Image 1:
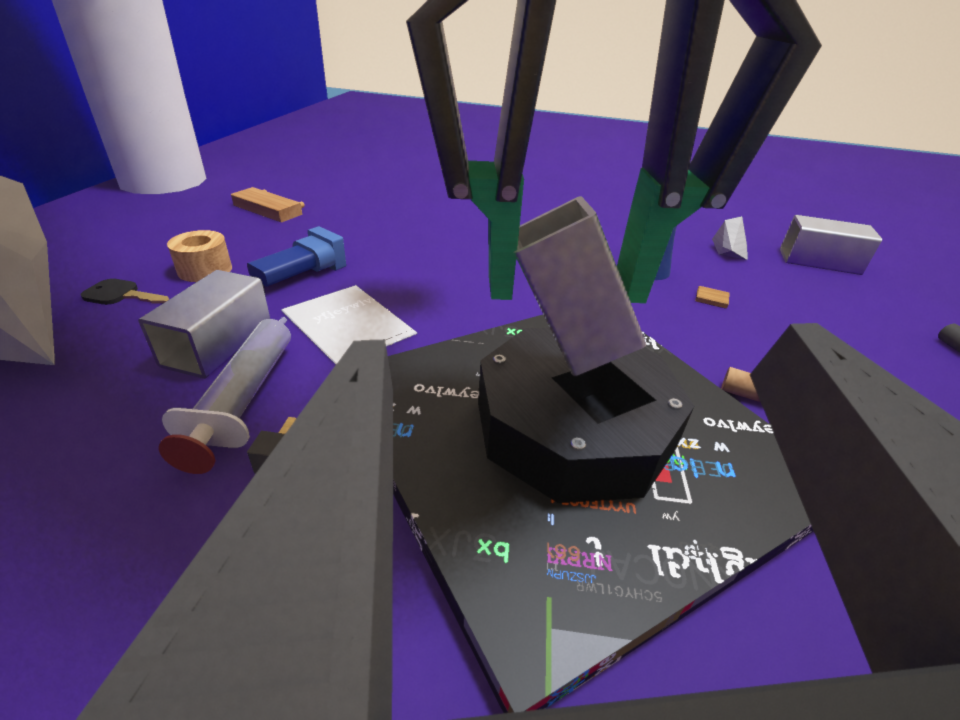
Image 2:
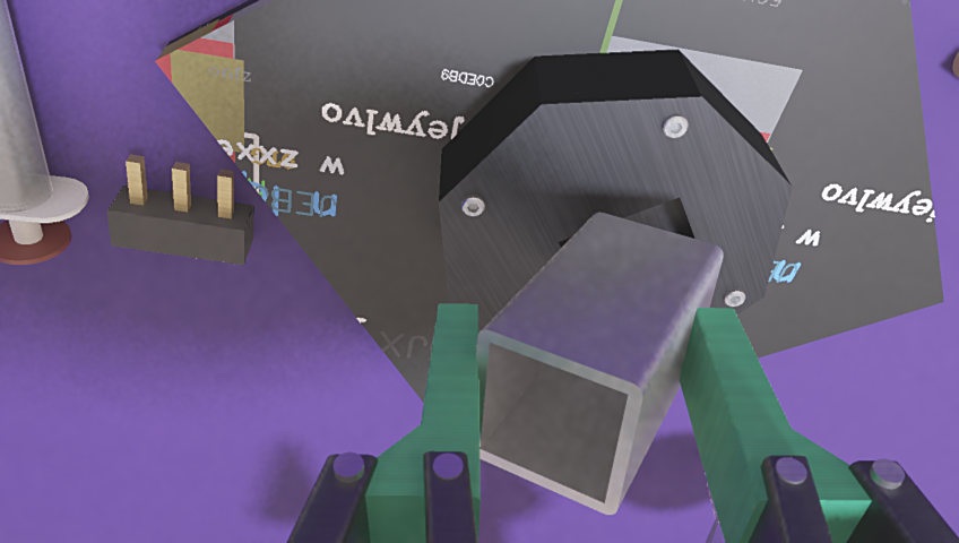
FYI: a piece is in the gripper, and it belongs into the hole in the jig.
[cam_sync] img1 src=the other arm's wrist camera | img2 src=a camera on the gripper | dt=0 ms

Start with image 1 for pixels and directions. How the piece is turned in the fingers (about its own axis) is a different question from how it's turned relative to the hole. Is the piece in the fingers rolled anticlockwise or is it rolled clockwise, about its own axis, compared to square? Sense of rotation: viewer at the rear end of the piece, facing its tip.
Clockwise
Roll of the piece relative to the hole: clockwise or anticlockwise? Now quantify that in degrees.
Clockwise, 27°
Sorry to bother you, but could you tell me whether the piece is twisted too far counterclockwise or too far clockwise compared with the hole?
Clockwise
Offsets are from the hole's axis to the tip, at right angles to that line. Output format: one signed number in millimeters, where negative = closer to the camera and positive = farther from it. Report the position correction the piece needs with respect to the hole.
-6
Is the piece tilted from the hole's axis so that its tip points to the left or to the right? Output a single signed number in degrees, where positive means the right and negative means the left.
30
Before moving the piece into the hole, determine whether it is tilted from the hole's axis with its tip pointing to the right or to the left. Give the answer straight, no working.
Right
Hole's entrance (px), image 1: (602, 388)
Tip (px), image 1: (601, 343)
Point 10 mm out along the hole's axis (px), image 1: (607, 369)
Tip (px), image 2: (644, 286)
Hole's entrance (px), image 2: (637, 264)
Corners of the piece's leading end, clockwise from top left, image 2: (593, 209), (725, 247), (695, 360), (575, 318)
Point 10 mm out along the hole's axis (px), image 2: (644, 290)
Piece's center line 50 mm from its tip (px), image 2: (557, 410)
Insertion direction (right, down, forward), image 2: [0.00, -0.64, 0.77]
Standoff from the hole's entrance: 17 mm
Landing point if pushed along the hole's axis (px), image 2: (632, 240)
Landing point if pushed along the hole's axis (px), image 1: (593, 376)
